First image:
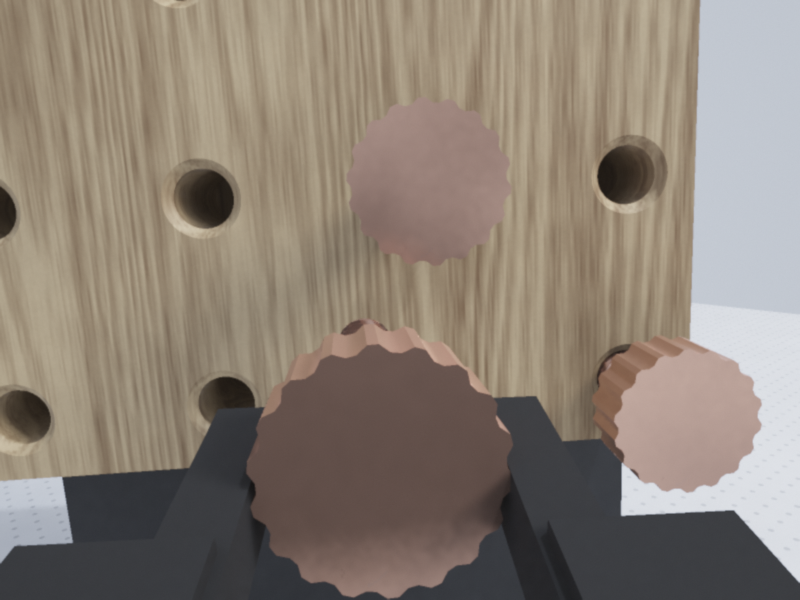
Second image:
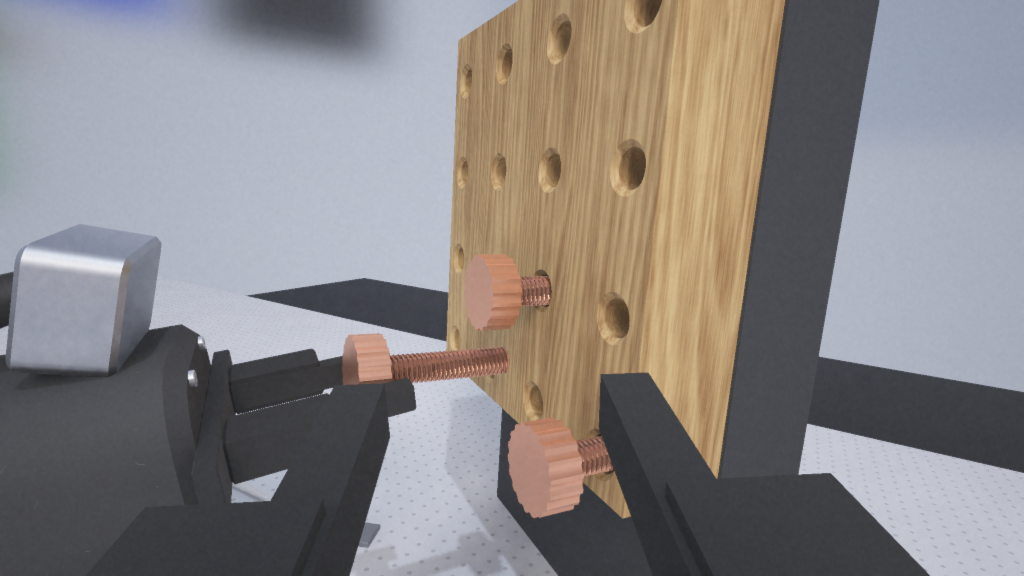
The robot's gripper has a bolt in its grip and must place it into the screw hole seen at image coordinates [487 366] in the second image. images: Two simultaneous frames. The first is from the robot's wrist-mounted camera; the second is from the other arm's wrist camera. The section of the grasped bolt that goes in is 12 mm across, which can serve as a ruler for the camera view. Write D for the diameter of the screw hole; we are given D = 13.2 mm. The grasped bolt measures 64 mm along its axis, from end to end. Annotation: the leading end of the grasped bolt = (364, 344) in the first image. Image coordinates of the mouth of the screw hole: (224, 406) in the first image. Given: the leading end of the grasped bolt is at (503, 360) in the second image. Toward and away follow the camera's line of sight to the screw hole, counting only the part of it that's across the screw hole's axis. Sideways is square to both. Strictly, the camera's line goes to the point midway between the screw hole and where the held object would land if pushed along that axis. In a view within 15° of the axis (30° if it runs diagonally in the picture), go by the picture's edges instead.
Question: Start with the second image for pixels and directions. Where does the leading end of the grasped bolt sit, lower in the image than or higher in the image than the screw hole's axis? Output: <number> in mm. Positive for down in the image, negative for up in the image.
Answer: -2.0
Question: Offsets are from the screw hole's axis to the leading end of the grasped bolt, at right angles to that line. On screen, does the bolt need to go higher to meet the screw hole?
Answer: No
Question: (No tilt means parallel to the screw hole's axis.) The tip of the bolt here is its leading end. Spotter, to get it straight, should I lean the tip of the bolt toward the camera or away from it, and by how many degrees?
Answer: Toward the camera, 3°
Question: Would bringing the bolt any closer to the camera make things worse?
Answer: Yes
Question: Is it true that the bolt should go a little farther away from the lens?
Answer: Yes
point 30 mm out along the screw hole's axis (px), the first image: (182, 464)
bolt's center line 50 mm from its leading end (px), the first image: (376, 427)
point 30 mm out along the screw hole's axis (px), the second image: (429, 371)
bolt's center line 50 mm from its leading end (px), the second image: (388, 370)
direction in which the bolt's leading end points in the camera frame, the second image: [0.87, -0.01, 0.49]
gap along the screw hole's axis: 7.9 mm
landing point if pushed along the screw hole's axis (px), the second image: (520, 358)
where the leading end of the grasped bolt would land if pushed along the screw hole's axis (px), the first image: (365, 335)
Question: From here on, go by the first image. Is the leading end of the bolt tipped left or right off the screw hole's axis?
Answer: left
